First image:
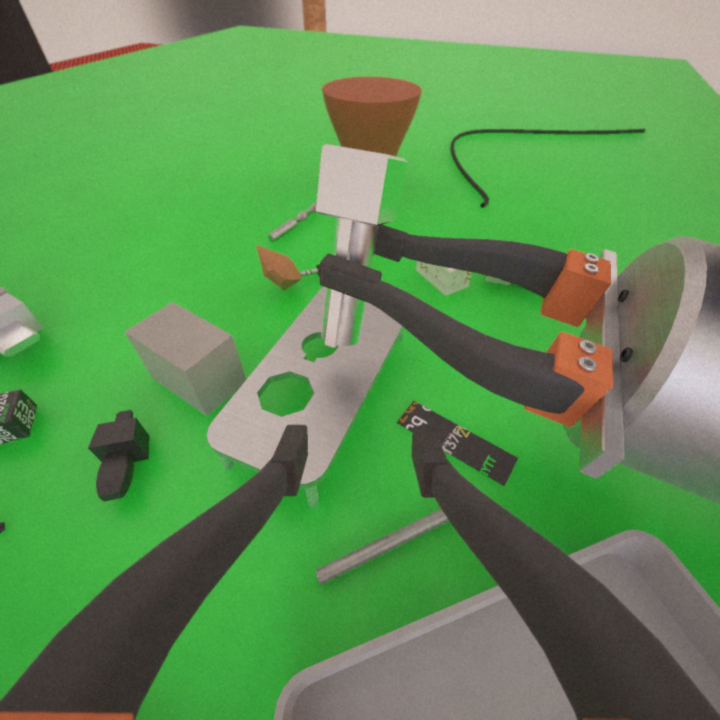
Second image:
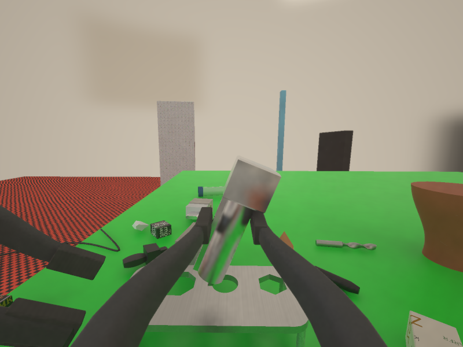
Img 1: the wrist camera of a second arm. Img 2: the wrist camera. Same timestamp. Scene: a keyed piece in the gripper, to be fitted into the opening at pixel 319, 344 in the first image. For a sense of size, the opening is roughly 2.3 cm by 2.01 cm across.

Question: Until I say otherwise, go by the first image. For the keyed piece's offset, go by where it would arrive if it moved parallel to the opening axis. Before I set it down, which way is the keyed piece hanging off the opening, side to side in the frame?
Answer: Right
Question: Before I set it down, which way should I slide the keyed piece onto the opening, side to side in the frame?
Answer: Left
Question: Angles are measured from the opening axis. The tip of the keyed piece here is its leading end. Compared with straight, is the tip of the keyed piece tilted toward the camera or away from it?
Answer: The tip is tilted 19° toward the camera.
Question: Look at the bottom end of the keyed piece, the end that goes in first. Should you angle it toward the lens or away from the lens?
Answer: away
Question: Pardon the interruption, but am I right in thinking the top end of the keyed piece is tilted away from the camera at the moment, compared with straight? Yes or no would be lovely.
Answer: Yes
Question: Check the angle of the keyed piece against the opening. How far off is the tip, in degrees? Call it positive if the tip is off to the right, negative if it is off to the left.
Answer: -10°
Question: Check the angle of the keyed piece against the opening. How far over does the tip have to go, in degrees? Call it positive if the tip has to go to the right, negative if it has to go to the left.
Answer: +10°
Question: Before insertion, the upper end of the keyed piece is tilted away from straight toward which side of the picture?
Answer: Right
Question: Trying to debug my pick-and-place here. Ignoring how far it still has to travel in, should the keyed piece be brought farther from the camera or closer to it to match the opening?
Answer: Farther
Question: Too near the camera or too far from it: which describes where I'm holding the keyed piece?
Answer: Too near the camera.
